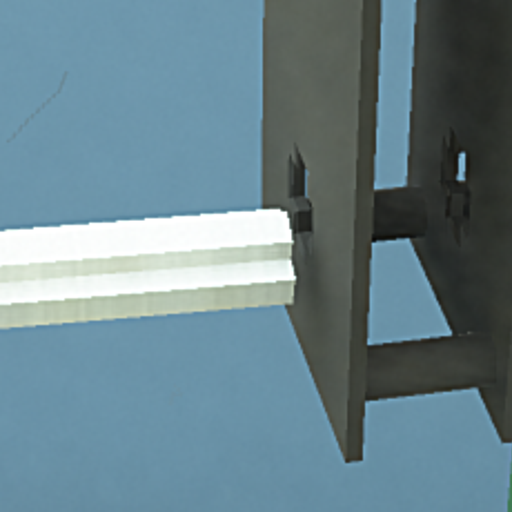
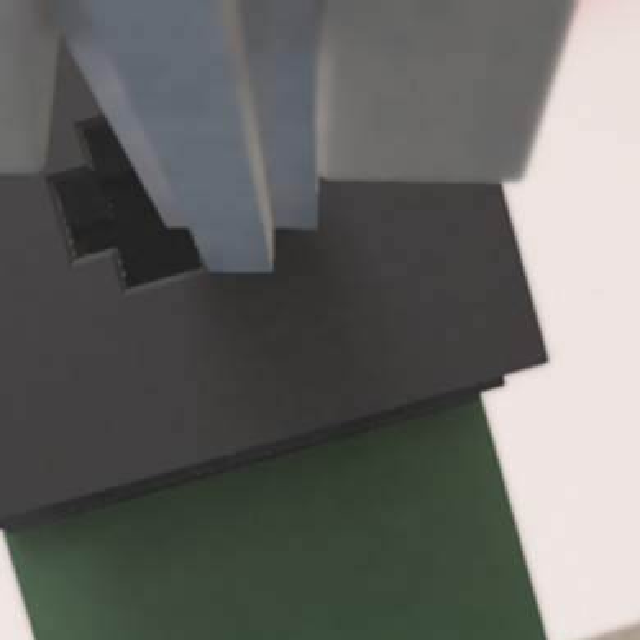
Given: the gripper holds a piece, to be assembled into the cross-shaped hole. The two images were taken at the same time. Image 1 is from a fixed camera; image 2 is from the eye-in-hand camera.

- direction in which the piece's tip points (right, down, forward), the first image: [0.98, -0.11, 0.15]

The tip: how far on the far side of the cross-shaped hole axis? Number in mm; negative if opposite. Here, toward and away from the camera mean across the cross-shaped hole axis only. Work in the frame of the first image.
-3

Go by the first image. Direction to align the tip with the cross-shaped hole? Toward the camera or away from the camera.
away

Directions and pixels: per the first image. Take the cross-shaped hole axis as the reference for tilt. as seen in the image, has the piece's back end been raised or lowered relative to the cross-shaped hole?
it's been raised.
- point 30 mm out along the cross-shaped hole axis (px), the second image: [90, 26]
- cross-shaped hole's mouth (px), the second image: [142, 197]
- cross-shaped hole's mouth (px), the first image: [300, 203]
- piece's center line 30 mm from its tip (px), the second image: [201, 29]
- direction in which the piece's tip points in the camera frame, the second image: [0.04, -0.08, 1.00]
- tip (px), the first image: [286, 256]

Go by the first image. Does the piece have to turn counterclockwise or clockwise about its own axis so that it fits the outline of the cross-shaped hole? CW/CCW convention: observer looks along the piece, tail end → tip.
counterclockwise
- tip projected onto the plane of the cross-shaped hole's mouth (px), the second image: [242, 204]
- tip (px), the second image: [242, 195]

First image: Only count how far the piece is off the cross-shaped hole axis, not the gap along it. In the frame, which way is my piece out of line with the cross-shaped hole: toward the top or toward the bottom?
bottom

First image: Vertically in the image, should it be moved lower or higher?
Higher
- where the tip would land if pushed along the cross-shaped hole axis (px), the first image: [312, 253]
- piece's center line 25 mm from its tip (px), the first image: [8, 279]

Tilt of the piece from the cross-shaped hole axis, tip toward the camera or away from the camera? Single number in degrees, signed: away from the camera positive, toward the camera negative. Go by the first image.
-2

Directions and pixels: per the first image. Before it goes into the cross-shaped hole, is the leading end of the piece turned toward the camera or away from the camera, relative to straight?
toward
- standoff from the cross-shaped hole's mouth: 2 mm

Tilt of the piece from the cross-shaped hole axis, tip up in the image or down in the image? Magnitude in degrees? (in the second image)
up, 1°
